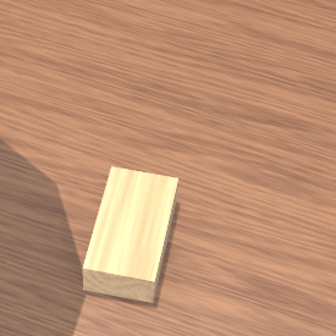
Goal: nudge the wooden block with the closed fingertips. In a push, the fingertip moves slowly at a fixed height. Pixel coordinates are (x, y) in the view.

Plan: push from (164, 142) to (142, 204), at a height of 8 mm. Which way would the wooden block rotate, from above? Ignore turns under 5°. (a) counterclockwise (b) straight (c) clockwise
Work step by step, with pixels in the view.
In the view, it goes mostly down.
The center of mass is at (131, 233).
The push's line passes through the center of mass.
Pushing down, through the center of mass, slides it with almost no turn.
Answer: b
